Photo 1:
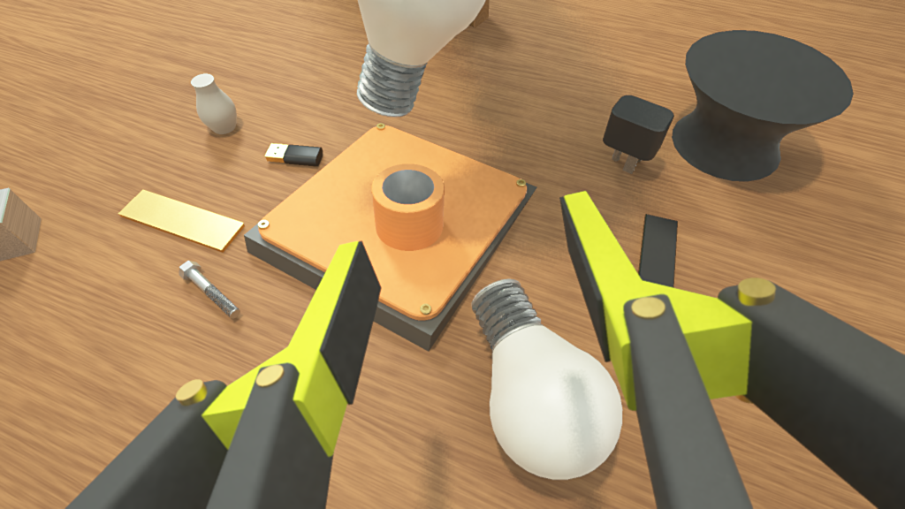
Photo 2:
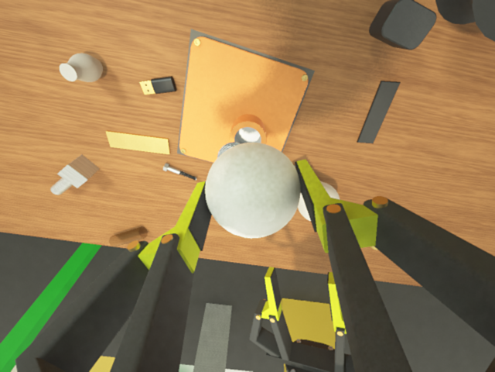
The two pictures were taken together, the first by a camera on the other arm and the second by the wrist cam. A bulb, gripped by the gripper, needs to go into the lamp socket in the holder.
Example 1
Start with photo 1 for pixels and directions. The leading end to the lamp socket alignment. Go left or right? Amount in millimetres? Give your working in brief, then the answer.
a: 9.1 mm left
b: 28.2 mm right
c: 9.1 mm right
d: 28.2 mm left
Leading end at (384, 100), lamp socket at (408, 186)
Gap along the axis ≈ 45.4 mm
Pushed straight in, it lands at (389, 179)
Its miss has a component of 17.9 px left
Scale that way ≈ 1.97 px/mm
Offset = 17.9 / 1.97 = 9.1 mm
=> c
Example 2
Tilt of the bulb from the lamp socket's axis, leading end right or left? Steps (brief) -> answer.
Leading end at (384, 100)
30 mm back along its center line: (401, 37)
If it were straight, that would be at (380, 34)
The difference has a component of 21.8 px right
At about 2.52 px/mm, that's 21.8 / 2.52 = 8.7 mm
Its back end leans asin(8.7 / 30) = 17° that way, so its leading end points left
=> Left
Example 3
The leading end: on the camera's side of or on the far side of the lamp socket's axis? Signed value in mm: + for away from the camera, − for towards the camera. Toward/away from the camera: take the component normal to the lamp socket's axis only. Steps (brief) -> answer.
Photo 1: leading end at (384, 100), lamp socket at (408, 186)
Photo 2: leading end at (232, 157), lamp socket at (247, 140)
Let g be the gap along the axis, d the offset away from photo 1's camera, and s the offset to the right in photo 1
s ≈ -9.1 mm
In photo 1 it looks 37.8 mm out along the axis: 0.75 g + 0.66 d + 0.02 s = 37.8
In photo 2 it looks 13.7 mm out along the axis: 0.34 g - 0.86 d - 0.38 s = 13.7
Solving: g = 45.3 mm, d = 6.0 mm
=> 6.0
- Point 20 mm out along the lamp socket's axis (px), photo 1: (407, 154)
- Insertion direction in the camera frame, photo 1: [-0.04, 0.65, 0.76]
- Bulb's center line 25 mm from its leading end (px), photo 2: (239, 168)
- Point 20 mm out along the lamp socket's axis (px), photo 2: (247, 148)
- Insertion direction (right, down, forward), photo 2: [0.02, -0.53, 0.85]
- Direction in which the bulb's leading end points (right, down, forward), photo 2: [-0.25, -0.43, 0.86]
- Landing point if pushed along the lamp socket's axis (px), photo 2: (236, 137)
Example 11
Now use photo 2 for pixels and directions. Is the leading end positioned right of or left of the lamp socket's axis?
Left
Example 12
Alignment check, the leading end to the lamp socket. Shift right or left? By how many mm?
10.9 mm right
